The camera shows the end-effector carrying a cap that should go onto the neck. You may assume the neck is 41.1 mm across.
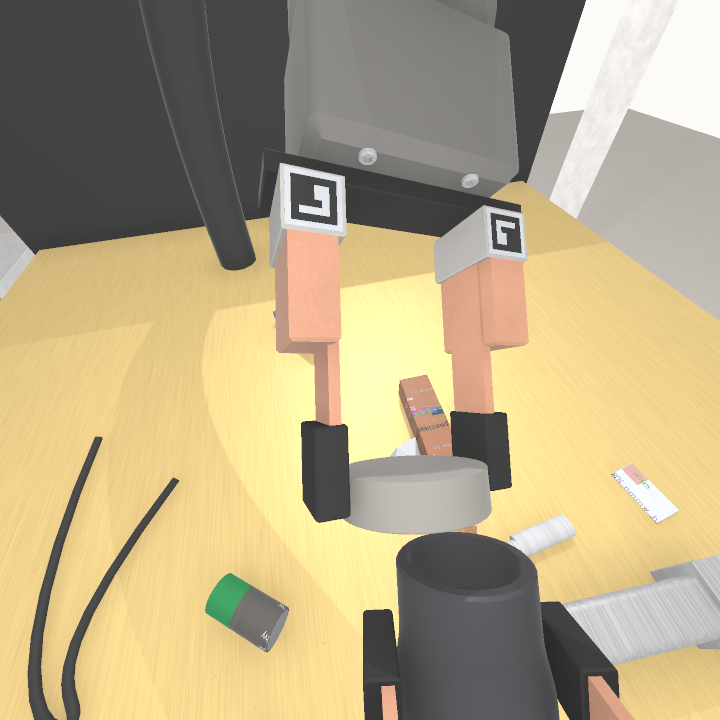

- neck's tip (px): [462, 558]
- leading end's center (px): [413, 506]
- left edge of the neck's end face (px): [398, 554]
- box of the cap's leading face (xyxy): [339, 488, 491, 535]
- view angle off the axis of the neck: 65°
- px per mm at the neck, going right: 3.4
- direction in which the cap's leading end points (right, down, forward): [0.06, 0.99, -0.14]
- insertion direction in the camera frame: [0.04, 0.99, -0.10]
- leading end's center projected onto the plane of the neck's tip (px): [416, 564]
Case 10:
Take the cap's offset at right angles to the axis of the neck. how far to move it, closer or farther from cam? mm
farther, 5 mm
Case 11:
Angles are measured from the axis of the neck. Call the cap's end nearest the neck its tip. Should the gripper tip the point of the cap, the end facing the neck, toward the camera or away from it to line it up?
Away from it
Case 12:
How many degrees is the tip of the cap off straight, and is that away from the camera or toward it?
2°, toward the camera
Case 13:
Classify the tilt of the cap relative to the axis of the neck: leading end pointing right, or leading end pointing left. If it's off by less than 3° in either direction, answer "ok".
ok
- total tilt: 2°
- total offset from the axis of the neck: 15 mm
